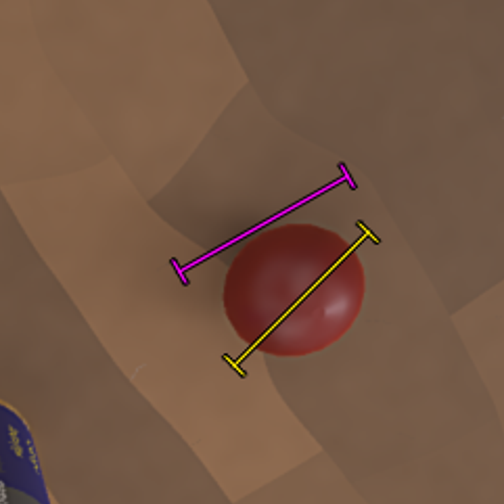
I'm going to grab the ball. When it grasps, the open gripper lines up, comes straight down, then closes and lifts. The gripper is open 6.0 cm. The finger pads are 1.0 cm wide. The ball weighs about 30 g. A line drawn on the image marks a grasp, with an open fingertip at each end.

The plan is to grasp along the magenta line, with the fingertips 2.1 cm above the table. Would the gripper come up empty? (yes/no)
yes
